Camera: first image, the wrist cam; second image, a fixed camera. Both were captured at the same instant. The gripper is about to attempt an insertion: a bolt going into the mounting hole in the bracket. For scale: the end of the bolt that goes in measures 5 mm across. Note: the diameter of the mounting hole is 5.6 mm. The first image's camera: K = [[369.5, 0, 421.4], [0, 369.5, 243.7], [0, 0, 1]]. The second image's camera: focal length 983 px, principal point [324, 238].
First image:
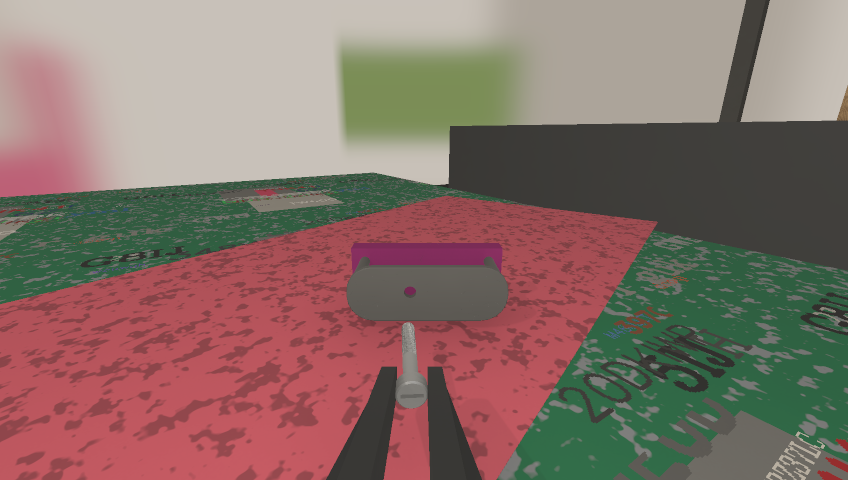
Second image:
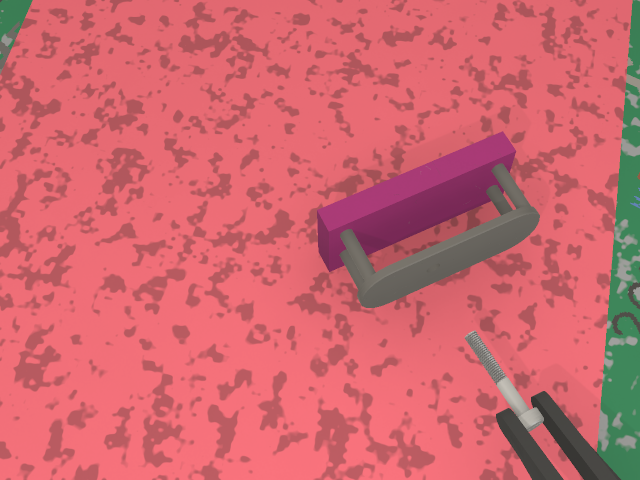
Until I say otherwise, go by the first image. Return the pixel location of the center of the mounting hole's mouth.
[410, 292]

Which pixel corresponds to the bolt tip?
[407, 327]

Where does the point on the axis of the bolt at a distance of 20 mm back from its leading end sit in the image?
[409, 358]

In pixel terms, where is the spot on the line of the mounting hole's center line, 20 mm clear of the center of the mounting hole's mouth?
[408, 313]

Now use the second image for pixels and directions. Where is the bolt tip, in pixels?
[470, 334]

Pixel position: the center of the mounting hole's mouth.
[433, 268]

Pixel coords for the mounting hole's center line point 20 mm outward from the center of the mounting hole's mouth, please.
[460, 314]

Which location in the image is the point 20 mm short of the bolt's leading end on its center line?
[502, 381]

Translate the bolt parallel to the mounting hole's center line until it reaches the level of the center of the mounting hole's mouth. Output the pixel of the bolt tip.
[432, 271]

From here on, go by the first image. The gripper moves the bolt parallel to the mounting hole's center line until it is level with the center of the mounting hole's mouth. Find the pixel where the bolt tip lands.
[410, 297]

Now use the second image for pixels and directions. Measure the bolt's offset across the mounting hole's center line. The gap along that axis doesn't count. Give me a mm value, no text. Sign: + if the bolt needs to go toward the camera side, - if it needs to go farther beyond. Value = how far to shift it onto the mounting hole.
2.3

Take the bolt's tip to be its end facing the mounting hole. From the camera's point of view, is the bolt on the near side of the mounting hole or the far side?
The far side.

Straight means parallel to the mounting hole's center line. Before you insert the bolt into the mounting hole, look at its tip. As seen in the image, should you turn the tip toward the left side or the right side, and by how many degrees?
The right side, 4 degrees

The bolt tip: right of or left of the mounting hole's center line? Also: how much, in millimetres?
0.7 mm left

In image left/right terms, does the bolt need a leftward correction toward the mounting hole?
No
